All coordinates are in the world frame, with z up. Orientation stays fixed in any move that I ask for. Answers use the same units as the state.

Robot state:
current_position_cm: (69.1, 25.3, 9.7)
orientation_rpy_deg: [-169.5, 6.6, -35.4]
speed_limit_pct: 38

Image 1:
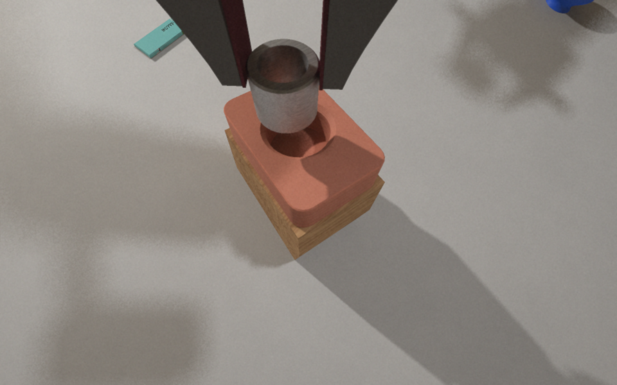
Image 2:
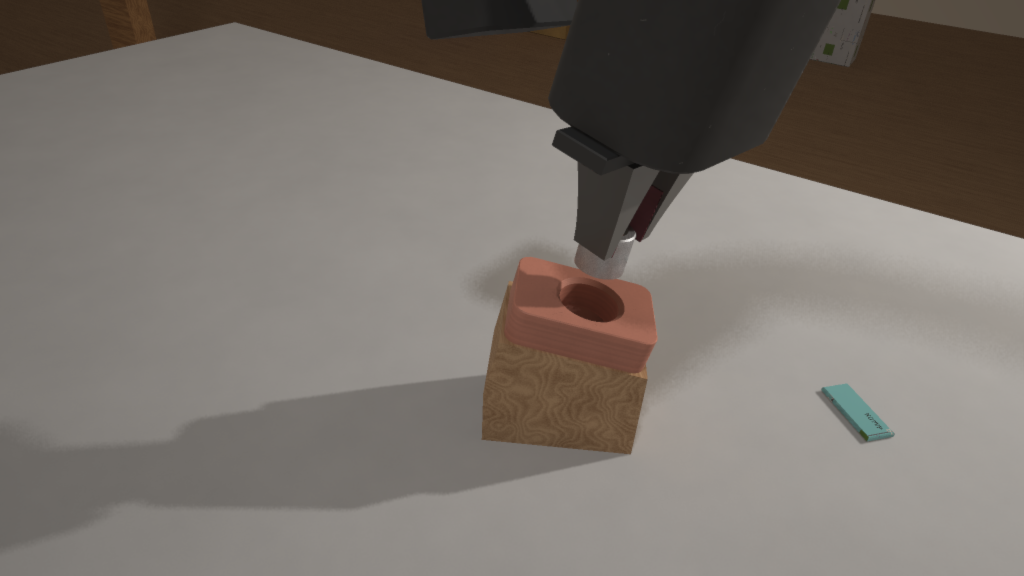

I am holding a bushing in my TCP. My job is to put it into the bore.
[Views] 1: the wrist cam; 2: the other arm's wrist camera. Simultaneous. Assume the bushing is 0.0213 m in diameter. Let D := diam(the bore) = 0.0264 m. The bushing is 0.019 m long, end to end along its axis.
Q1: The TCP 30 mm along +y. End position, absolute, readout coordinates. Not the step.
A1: (69.1, 28.3, 9.7)
